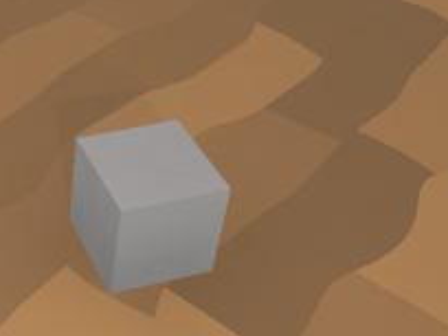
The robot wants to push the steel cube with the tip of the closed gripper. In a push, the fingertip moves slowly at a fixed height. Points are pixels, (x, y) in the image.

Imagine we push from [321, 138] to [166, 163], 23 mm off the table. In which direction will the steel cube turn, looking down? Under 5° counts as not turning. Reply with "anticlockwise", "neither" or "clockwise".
anticlockwise
